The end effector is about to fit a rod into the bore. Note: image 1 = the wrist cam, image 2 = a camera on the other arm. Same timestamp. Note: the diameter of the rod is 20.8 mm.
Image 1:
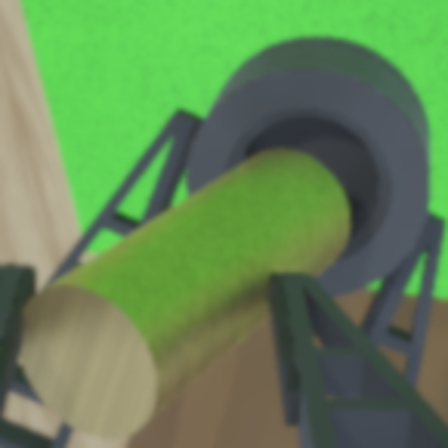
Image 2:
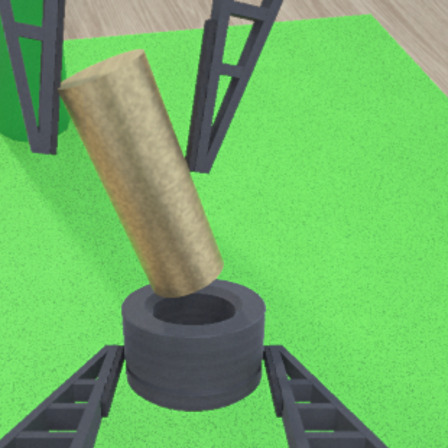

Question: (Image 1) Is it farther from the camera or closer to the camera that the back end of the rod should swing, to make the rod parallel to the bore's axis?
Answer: Closer
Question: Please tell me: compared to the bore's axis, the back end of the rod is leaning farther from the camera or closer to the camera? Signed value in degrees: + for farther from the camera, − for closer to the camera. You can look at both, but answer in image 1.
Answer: +6
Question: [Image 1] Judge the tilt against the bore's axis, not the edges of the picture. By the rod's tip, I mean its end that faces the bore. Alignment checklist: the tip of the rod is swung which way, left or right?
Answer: right
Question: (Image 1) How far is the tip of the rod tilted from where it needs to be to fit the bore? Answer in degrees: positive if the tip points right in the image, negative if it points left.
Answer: +21°
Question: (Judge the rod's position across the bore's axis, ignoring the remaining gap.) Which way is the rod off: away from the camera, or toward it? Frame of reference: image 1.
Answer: away
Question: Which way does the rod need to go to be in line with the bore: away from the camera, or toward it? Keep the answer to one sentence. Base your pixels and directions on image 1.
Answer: It needs to go toward the camera.
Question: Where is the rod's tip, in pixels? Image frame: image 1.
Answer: (289, 212)
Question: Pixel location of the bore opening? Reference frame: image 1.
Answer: (306, 189)
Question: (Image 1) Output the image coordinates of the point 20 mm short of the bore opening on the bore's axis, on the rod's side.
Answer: (294, 236)
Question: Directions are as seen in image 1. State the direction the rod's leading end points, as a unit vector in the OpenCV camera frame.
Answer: [0.50, -0.37, 0.79]
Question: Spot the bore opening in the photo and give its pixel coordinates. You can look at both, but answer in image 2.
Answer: (193, 303)
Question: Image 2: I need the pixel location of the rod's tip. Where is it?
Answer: (187, 274)
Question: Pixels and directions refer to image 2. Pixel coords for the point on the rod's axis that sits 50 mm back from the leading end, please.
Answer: (109, 89)
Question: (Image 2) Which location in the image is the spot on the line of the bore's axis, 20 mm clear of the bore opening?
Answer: (193, 234)
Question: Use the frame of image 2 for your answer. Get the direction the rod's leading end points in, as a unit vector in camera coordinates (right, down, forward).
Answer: [0.33, 0.75, 0.57]
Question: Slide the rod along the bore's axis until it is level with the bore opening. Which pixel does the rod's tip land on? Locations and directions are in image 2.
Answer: (188, 305)
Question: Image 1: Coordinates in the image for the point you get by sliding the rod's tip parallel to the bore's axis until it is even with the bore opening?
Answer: (295, 191)
